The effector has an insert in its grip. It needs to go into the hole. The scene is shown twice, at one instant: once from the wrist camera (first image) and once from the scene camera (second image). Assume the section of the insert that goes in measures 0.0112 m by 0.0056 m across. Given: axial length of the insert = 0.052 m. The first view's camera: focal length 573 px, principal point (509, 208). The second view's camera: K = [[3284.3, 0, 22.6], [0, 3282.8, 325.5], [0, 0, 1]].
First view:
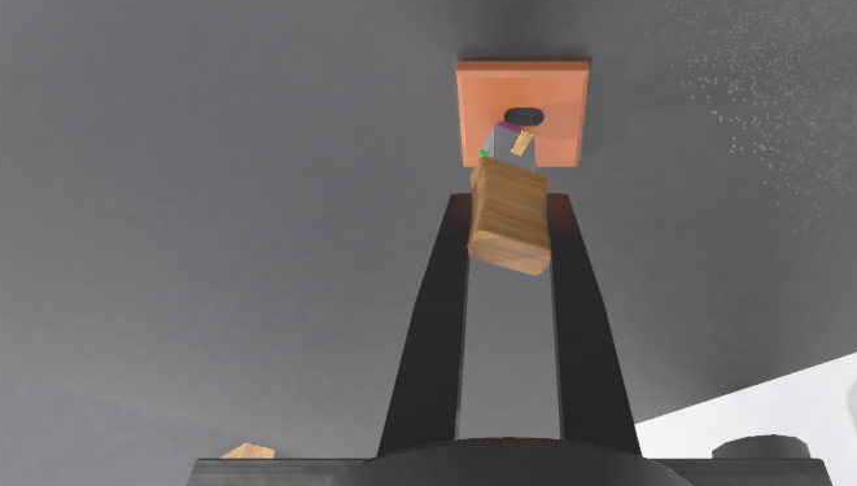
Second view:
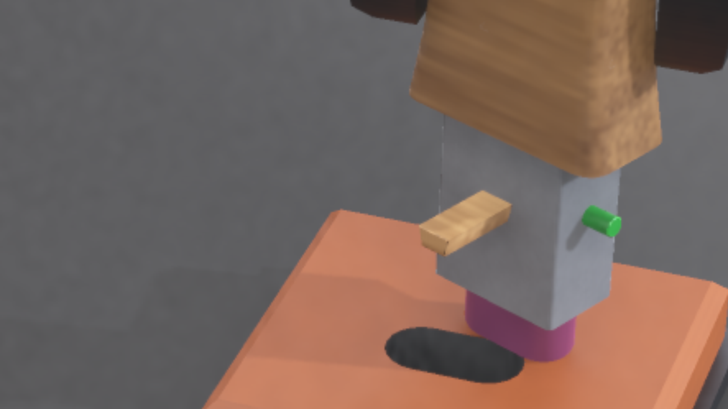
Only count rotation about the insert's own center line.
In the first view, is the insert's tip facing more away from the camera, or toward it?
away
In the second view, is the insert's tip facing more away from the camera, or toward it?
away
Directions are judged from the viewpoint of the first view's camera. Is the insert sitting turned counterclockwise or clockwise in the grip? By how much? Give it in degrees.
clockwise, 24 degrees
